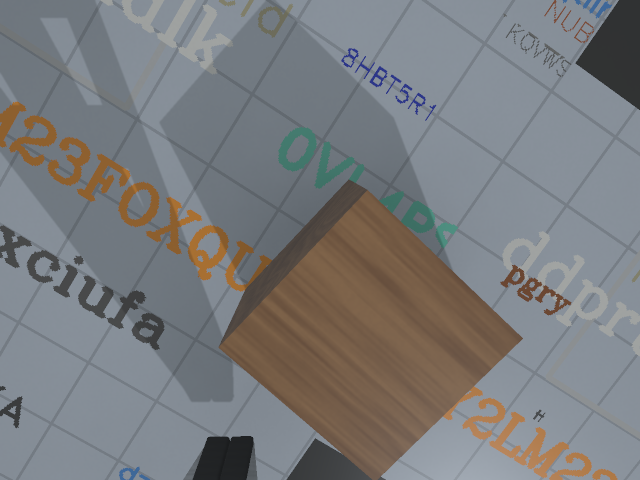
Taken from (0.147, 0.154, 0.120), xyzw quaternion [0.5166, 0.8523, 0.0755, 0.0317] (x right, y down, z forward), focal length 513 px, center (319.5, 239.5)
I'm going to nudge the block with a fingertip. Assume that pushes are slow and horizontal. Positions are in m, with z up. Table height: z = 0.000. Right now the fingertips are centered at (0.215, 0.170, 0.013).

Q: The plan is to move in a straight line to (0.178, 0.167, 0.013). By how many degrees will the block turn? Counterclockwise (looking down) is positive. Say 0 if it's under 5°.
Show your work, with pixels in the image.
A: The push goes from (231, 459) to (294, 313).
In the image, it goes mostly up.
The center of mass is at (360, 309). Projected to the push's height, it's at (357, 301).
The push's line passes left of the center of mass.
Pushing up, left of the center of mass, turns it clockwise.
Answer: -17

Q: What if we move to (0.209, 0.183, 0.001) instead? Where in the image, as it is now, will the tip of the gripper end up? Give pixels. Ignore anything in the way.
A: (296, 434)

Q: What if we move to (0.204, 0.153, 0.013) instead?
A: (183, 386)

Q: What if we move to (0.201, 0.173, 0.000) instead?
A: (276, 390)
